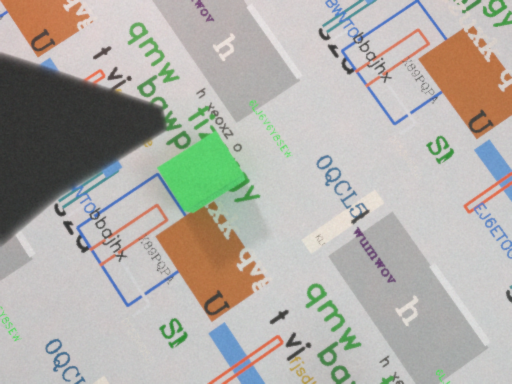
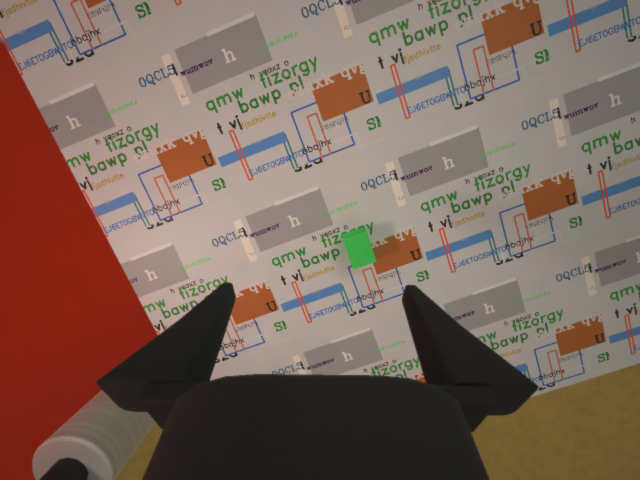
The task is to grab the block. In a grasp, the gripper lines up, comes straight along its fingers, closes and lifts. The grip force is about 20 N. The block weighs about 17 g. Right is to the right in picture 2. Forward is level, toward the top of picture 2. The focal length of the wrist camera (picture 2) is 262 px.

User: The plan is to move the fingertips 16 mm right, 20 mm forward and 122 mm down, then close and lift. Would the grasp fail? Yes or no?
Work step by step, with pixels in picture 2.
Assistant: Open fingertips: (291, 223) and (381, 224)
Their height above the table: 15 mm
Way in: clear.
The fingers overlap it by 15 mm from their tips.
They meet a corner or a slope.
That's too steep for friction to hold.
Answer: Yes
